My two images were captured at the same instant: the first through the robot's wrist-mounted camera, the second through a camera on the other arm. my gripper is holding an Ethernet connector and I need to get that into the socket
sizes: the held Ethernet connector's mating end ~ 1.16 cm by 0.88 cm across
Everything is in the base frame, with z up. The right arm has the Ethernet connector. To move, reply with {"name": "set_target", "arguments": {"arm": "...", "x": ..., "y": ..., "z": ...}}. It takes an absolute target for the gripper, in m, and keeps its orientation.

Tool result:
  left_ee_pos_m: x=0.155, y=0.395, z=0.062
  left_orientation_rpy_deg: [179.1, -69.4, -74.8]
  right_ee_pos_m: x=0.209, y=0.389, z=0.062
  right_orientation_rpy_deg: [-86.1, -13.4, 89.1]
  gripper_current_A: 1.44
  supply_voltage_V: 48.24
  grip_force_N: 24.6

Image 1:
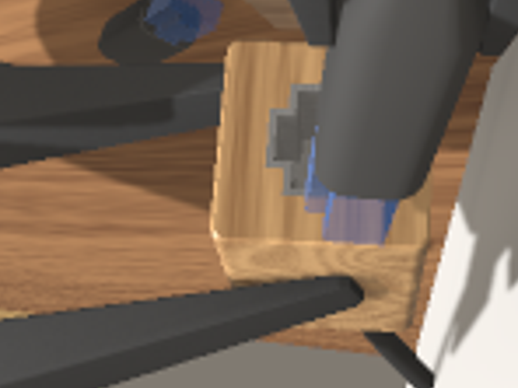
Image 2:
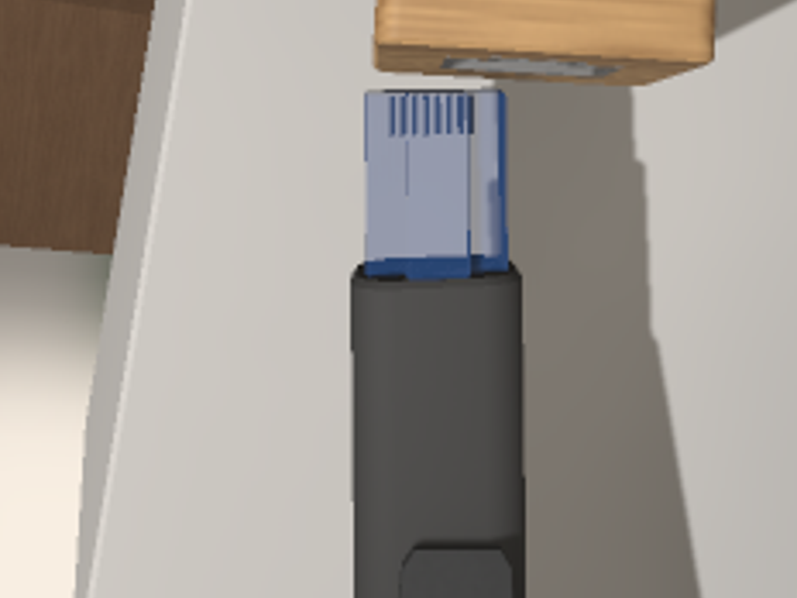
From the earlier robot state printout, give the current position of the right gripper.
x=0.209, y=0.389, z=0.062
